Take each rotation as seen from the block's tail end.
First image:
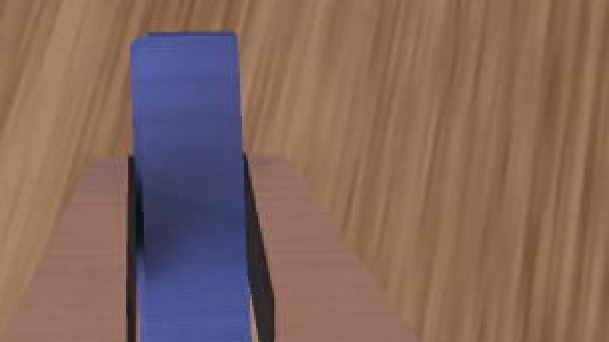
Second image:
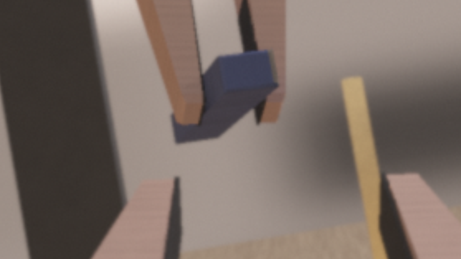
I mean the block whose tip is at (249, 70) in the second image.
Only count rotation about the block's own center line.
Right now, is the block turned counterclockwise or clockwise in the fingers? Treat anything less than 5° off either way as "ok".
clockwise

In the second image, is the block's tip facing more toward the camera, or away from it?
toward
